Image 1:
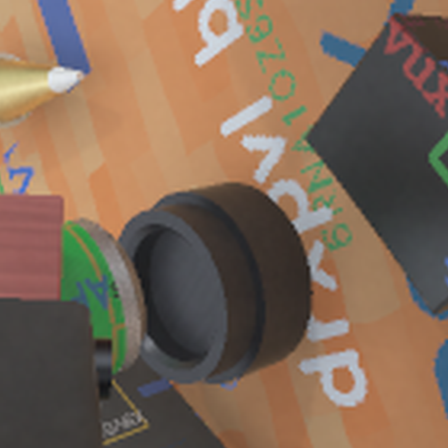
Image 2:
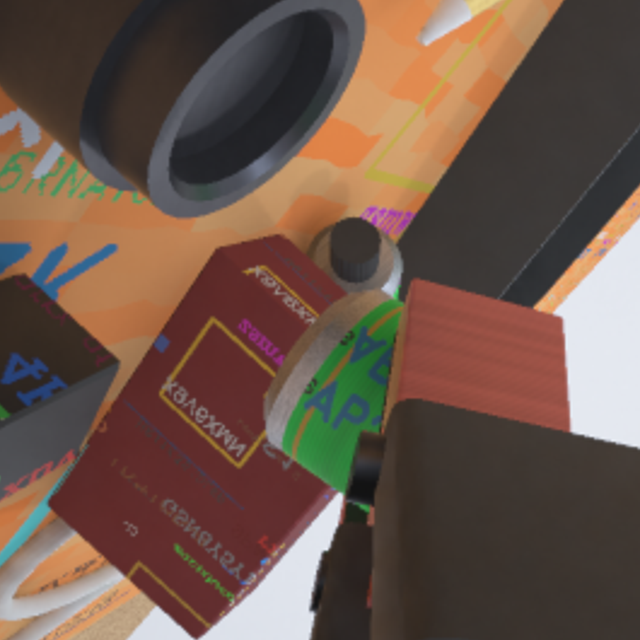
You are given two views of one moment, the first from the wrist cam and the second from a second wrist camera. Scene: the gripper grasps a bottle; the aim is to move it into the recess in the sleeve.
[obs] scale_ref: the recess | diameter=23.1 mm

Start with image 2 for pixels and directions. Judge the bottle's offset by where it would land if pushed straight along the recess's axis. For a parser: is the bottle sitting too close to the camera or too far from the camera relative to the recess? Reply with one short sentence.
It is too far from the camera.
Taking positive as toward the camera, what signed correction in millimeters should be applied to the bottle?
+6.8 mm
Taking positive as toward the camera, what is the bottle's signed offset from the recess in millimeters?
-6.8 mm
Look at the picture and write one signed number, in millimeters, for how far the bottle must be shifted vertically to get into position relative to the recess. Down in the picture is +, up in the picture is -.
-16.1 mm
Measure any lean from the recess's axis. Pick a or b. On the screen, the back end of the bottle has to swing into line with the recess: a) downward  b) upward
a
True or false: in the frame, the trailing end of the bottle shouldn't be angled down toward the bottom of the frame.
False
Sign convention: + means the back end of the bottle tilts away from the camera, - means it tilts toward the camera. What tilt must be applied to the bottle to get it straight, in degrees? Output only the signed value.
+4.1
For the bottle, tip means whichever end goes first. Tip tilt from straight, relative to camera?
4.1° away from the camera.
